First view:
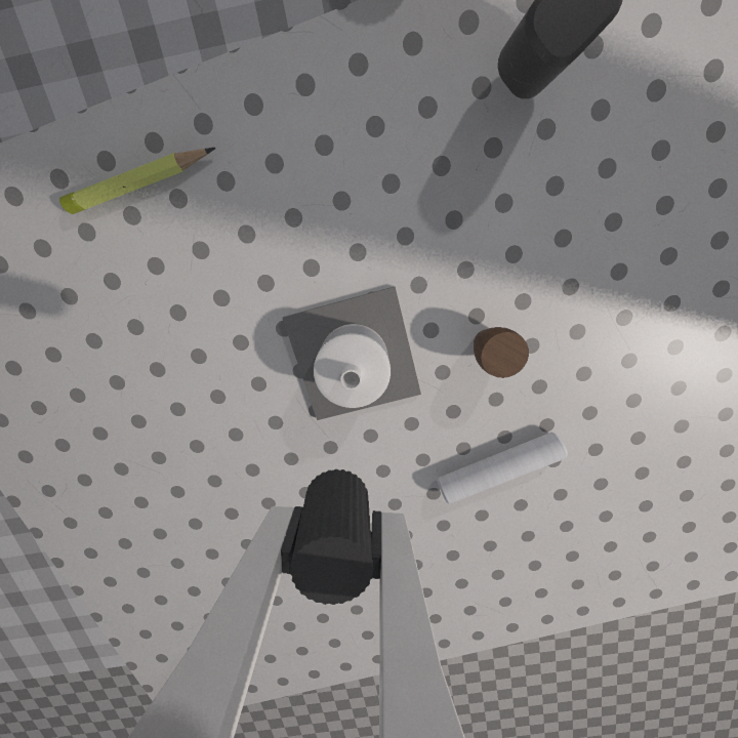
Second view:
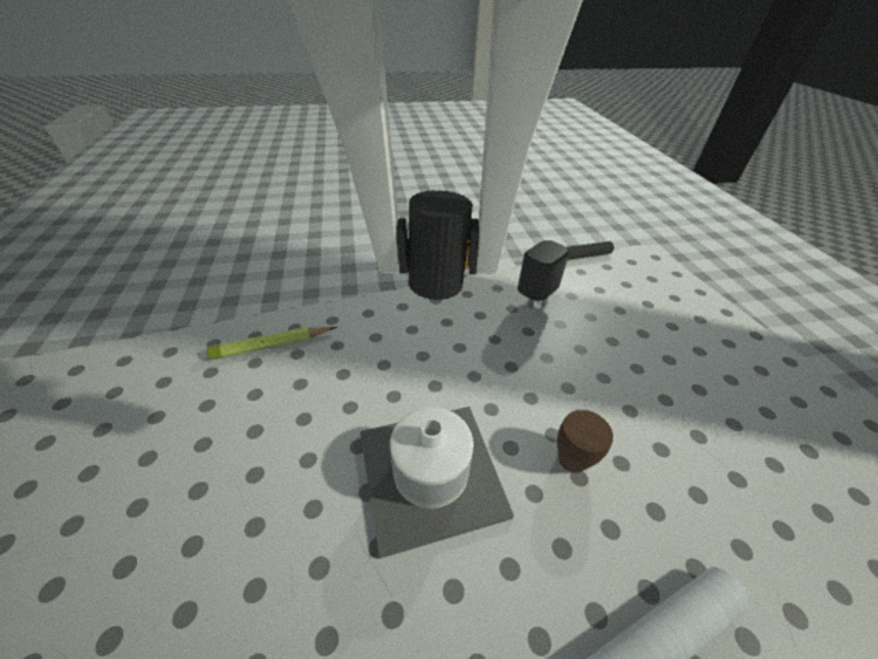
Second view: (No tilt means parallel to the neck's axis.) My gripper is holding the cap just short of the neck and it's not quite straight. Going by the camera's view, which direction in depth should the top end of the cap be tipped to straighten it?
Toward the camera
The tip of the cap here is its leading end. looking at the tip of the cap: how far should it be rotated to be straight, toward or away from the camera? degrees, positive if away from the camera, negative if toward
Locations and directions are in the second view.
+2°
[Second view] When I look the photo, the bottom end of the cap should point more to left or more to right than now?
right
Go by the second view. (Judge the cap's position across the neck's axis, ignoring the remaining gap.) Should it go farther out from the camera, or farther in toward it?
Farther out from the camera, 3.8 mm.
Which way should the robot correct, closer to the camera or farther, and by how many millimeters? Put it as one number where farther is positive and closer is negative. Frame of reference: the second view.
+3.8 mm
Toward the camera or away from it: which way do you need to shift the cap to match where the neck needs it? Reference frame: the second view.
Away
